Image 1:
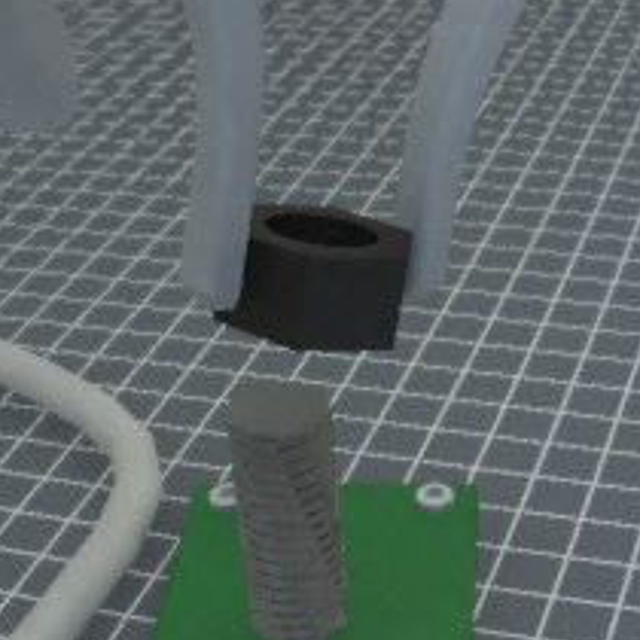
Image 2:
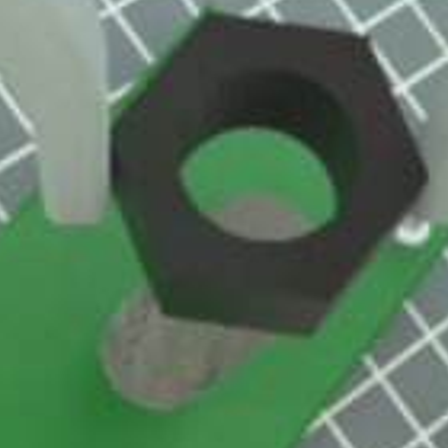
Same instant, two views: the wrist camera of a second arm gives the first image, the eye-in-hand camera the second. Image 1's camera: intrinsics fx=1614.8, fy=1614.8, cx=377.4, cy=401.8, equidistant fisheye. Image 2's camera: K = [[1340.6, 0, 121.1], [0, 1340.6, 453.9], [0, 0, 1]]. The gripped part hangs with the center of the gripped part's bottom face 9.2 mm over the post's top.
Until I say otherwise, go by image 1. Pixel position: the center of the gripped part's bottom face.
(308, 320)

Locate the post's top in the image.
(277, 405)

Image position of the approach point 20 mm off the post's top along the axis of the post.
(261, 241)

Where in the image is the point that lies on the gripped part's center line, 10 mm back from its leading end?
(321, 231)

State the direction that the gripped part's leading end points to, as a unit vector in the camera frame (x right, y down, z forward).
[-0.15, 0.92, 0.35]

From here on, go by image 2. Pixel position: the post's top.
(263, 258)

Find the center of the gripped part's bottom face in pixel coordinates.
(253, 205)

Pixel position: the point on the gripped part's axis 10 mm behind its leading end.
(268, 154)

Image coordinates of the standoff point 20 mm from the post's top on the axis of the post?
(373, 161)

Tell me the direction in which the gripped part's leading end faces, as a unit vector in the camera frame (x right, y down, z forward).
[0.00, 0.16, 0.99]

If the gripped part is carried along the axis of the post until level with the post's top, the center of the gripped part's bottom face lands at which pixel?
(211, 247)

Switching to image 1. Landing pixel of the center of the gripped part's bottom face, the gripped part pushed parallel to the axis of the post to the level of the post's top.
(314, 393)

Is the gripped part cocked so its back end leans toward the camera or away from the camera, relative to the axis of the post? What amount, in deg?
away, 10°

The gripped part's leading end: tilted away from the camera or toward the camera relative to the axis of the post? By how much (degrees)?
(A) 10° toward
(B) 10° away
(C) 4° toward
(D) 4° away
A

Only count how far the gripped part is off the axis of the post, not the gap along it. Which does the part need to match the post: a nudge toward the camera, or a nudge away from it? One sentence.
It needs a nudge toward the camera.

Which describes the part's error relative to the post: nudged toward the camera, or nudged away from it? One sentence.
It's nudged away from the camera.

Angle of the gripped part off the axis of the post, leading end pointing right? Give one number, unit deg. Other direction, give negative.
-13

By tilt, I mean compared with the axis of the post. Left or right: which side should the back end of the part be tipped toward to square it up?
Left

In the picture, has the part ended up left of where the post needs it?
No

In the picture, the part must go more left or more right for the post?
More left

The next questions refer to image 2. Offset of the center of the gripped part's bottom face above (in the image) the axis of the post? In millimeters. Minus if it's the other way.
0
